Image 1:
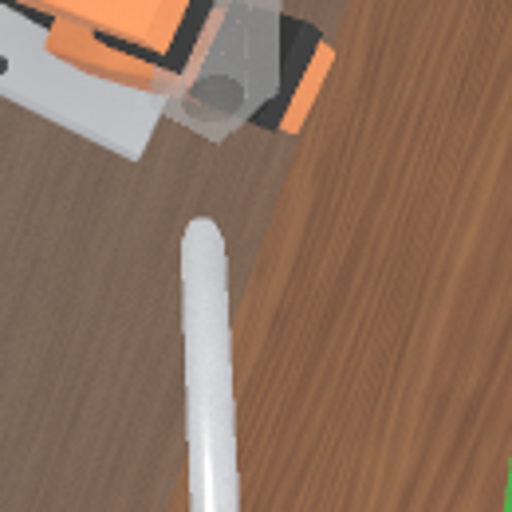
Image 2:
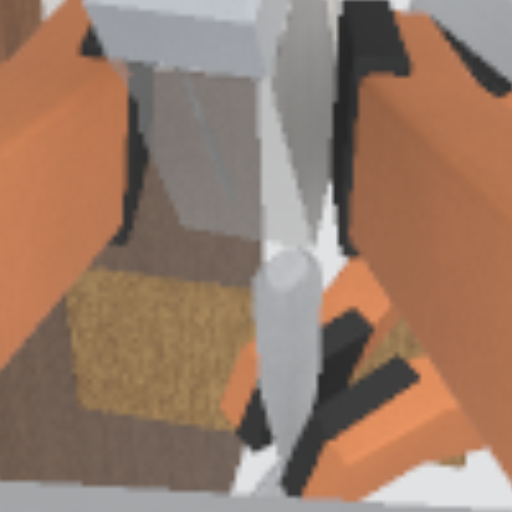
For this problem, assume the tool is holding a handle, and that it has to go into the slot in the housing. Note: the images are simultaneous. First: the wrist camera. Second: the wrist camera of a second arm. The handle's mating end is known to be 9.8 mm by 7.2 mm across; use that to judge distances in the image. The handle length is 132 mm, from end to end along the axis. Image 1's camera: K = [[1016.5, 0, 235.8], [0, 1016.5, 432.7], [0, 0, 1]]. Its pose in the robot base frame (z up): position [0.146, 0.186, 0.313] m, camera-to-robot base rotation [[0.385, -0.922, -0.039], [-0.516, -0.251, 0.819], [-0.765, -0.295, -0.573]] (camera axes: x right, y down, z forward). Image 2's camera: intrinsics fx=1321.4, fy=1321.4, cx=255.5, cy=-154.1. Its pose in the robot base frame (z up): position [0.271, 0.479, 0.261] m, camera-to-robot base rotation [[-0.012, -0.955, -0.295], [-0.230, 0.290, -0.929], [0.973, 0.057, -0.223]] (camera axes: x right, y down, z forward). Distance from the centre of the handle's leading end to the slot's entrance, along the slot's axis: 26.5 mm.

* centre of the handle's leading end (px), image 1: [201, 227]
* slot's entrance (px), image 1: [213, 99]
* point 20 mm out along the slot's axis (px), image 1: [207, 190]
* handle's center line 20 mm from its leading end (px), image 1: [206, 335]
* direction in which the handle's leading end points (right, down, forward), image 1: [-0.05, -0.93, 0.35]
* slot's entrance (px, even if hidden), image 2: [266, 164]
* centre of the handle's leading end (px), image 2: [287, 269]
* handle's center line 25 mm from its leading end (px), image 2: [288, 335]
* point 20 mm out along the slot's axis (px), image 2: [287, 236]
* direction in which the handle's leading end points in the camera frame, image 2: [-0.03, -0.63, -0.78]
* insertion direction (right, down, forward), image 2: [-0.14, -0.63, -0.76]
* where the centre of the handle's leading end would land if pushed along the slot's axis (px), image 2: [258, 178]
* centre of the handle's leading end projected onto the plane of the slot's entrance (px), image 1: [209, 106]
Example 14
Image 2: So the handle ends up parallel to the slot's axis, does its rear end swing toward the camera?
yes
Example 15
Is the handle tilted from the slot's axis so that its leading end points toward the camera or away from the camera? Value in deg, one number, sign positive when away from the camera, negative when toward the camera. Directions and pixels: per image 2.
-3
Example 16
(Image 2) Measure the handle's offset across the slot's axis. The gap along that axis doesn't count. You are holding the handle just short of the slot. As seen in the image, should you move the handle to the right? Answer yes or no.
Yes
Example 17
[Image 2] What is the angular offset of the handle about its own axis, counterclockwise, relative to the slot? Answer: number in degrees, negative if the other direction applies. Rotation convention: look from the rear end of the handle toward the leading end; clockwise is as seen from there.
36
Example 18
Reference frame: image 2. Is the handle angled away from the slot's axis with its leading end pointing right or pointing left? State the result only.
right
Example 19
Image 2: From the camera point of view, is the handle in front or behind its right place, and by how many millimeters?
In front, 1.3 mm
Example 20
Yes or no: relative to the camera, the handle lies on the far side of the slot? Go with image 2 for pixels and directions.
No
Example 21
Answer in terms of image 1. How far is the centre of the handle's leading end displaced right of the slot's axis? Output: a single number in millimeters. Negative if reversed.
-0.6
